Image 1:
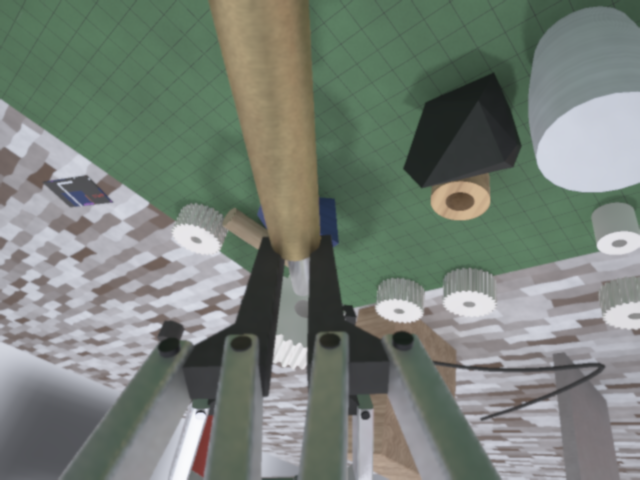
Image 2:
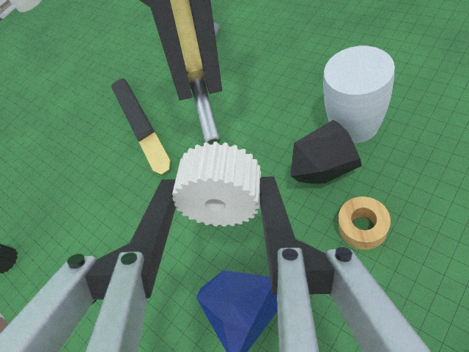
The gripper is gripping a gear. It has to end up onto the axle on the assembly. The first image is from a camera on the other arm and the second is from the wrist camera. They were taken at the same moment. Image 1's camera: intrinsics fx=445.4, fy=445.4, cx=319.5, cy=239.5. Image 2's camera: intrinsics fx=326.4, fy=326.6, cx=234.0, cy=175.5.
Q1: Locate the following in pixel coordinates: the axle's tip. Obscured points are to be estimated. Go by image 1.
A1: (302, 287)

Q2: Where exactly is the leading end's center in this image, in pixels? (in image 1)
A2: (304, 308)

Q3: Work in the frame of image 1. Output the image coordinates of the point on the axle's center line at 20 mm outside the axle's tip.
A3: (305, 305)

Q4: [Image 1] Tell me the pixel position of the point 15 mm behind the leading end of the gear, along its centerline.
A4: (295, 327)

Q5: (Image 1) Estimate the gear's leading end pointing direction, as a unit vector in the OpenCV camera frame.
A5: [0.29, -0.65, -0.71]

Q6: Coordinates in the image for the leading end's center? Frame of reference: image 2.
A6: (220, 170)

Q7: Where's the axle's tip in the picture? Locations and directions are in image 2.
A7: (213, 142)

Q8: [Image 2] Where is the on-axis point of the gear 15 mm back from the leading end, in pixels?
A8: (216, 198)

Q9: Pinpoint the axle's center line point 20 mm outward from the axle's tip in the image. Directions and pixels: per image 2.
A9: (223, 180)

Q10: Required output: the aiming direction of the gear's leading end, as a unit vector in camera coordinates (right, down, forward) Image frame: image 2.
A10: [0.08, -0.79, 0.61]

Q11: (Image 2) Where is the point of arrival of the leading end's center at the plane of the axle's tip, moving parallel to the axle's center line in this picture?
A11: (212, 139)

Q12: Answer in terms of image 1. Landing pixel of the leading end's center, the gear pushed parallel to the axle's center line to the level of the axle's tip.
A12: (302, 294)

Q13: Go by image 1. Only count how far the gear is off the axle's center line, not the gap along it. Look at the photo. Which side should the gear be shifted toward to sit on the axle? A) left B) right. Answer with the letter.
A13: B

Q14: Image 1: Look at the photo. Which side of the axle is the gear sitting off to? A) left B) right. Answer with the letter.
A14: A

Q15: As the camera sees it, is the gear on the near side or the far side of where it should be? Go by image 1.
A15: the near side

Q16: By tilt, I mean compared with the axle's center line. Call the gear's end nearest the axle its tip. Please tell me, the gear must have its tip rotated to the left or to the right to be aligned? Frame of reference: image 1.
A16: To the left.

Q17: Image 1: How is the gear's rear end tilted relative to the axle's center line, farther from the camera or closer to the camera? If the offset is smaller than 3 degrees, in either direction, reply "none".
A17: Closer

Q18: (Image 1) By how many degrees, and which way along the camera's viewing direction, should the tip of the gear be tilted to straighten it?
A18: 11.3° toward the camera

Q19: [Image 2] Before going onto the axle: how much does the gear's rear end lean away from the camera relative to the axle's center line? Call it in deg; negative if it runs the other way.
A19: -14.9

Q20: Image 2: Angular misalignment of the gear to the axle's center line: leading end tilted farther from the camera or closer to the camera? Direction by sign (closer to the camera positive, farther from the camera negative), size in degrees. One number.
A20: -14.9

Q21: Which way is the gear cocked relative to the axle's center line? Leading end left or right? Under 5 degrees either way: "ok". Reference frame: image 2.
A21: Right
